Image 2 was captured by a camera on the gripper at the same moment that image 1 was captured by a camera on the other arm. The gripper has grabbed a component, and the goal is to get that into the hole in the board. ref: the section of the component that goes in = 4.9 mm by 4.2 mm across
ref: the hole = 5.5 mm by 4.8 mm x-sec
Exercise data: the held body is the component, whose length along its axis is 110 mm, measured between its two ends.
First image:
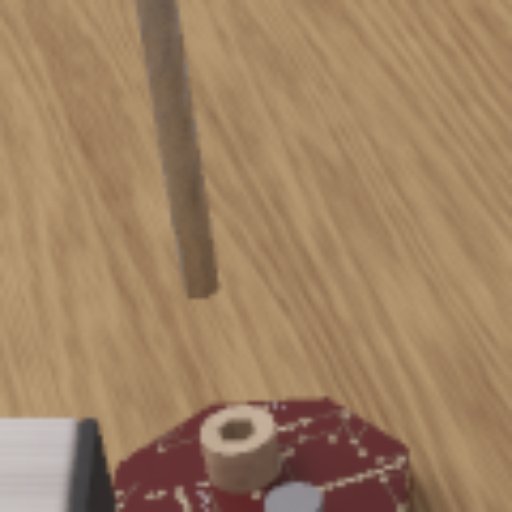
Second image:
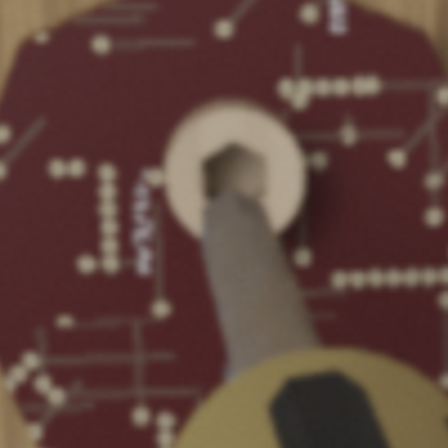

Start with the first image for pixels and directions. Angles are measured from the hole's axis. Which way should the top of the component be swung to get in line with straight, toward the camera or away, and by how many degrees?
Away from the camera, 2.5°
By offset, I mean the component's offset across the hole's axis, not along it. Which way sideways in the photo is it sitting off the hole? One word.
left
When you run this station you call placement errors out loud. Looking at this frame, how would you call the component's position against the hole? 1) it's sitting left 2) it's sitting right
1
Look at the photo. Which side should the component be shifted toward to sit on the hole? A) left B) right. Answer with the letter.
B
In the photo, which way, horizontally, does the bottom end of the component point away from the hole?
Left
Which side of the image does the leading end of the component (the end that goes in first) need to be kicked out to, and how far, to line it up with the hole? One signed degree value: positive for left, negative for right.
-2.2°
